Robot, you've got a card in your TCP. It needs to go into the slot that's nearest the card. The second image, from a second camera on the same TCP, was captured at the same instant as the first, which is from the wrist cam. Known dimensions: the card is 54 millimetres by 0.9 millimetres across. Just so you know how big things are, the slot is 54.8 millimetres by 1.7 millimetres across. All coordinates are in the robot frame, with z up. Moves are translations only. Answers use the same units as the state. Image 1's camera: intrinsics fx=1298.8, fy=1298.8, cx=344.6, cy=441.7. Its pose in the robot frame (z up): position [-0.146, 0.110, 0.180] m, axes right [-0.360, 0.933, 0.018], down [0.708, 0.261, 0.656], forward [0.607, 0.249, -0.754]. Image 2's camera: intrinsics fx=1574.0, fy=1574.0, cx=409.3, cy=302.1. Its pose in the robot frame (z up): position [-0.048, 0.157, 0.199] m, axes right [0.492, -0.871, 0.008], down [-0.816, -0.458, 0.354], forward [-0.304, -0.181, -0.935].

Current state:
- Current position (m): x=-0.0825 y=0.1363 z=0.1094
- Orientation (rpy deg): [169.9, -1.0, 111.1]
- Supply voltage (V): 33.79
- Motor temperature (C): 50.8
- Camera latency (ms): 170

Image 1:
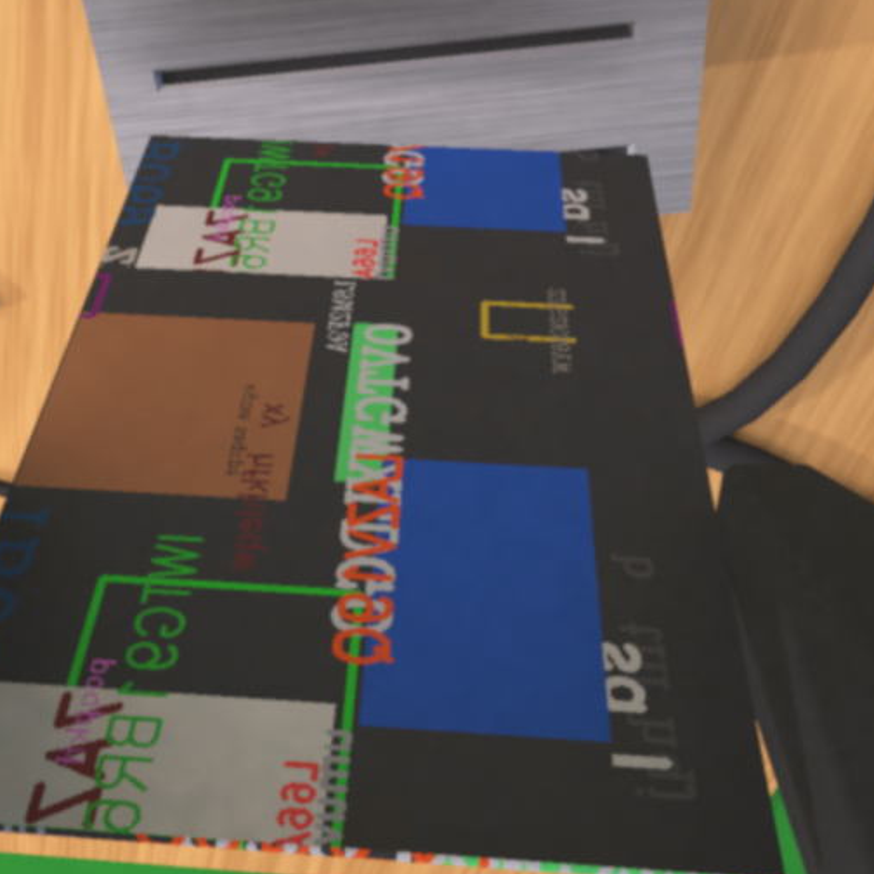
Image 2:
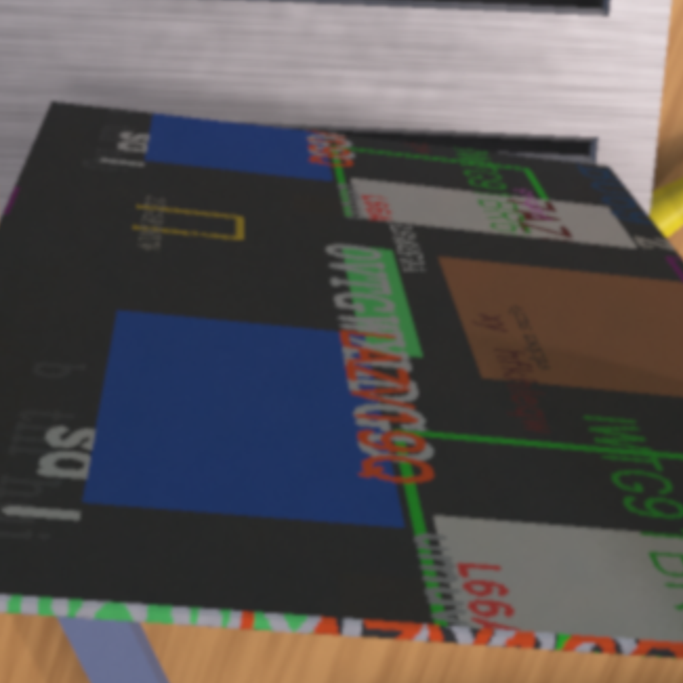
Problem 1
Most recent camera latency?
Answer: 170 ms
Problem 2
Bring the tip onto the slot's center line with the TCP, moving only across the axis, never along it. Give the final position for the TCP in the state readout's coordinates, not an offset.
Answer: x=-0.0864 y=0.1353 z=0.1094
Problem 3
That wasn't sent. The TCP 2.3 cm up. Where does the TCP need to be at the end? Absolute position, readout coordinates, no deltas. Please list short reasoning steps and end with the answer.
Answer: Now at x=-0.0825 y=0.1363 z=0.1094
Move by x=0.0000 y=0.0000 z=0.0230
x: -0.0825 + 0.0000 = -0.0825
y: 0.1363 + 0.0000 = 0.1363
z: 0.1094 + 0.0230 = 0.1324
Final answer: x=-0.0825 y=0.1363 z=0.1324
